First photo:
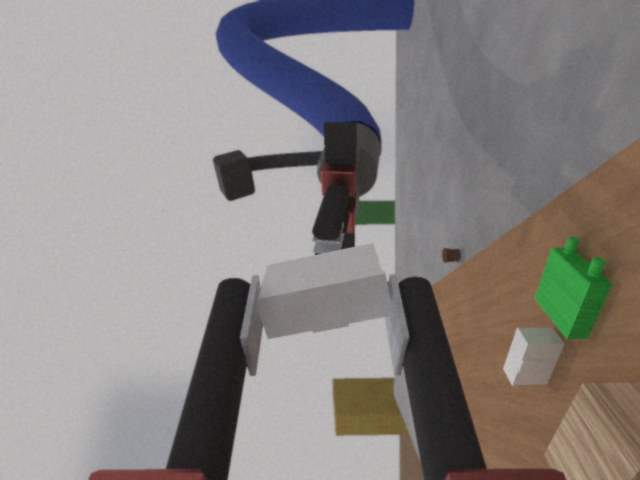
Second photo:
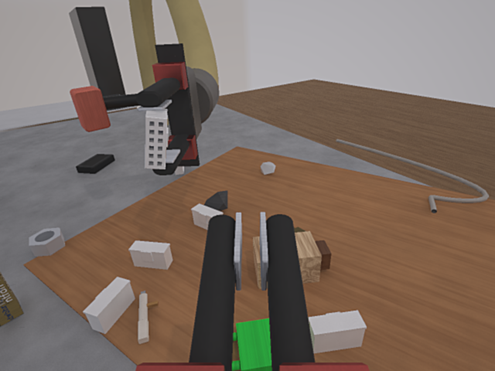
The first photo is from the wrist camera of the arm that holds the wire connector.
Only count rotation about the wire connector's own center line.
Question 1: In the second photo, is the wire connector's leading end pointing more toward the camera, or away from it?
toward
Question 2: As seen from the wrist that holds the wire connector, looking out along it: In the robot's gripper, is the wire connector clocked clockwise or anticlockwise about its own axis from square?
anticlockwise
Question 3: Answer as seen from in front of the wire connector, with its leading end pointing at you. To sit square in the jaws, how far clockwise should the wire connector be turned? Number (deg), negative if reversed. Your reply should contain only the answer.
-13
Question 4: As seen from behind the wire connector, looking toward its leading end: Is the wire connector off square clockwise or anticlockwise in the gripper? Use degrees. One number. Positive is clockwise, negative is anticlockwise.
-13
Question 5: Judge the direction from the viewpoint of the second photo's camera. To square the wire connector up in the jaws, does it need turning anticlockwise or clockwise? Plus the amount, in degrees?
13° anticlockwise
